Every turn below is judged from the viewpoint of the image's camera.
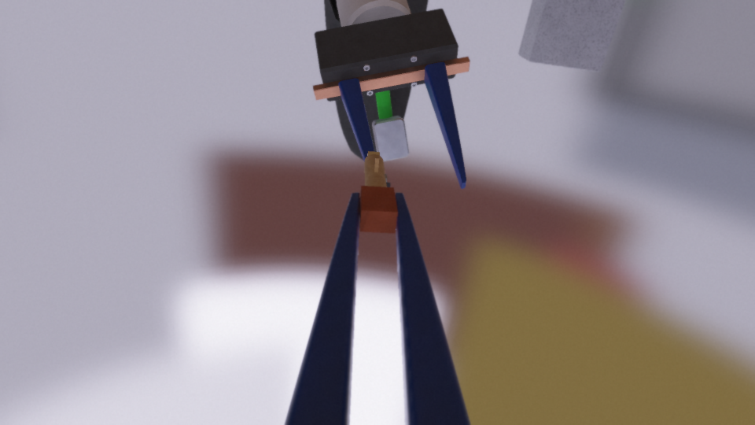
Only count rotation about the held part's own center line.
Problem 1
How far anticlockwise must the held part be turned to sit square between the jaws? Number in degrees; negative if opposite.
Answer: 5
